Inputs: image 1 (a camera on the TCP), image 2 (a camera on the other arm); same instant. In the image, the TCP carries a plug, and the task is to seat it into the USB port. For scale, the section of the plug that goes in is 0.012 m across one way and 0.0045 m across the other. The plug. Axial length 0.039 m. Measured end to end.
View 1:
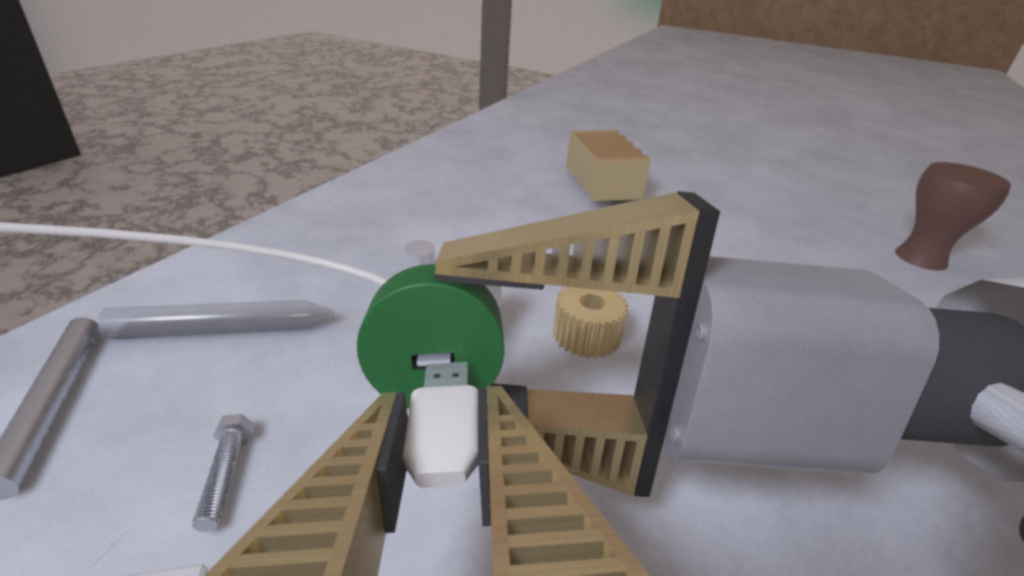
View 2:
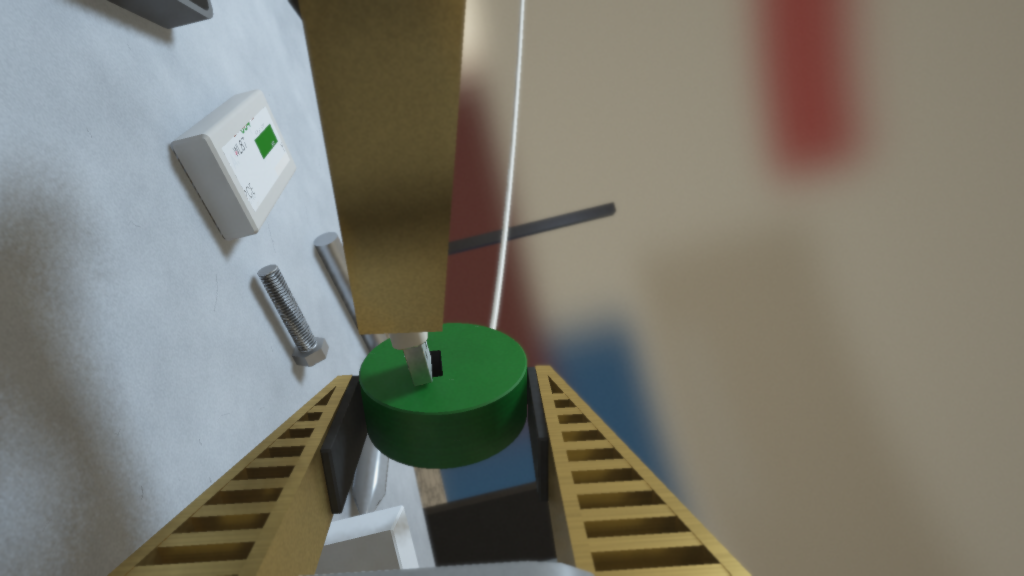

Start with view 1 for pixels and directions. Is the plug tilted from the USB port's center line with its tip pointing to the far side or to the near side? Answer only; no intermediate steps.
near side
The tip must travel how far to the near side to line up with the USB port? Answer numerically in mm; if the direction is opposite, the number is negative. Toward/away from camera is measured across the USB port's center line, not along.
1.5
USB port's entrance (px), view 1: [433, 361]
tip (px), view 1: [447, 368]
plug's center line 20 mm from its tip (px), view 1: [444, 418]
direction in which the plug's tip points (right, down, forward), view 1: [-0.06, -0.53, 0.85]
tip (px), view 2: [422, 371]
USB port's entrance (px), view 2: [431, 363]
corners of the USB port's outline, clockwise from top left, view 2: [421, 351], [440, 349], [443, 376], [422, 378]
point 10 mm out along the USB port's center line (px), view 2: [428, 329]
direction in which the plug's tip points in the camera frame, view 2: [0.17, 0.89, 0.43]
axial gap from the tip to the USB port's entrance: 0.5 mm
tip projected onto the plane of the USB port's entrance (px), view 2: [423, 373]
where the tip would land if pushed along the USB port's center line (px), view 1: [447, 367]
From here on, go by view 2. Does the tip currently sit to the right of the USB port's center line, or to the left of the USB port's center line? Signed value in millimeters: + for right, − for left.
-2.4
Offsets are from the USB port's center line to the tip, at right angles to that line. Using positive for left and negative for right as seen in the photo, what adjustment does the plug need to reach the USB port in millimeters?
-2.4 mm
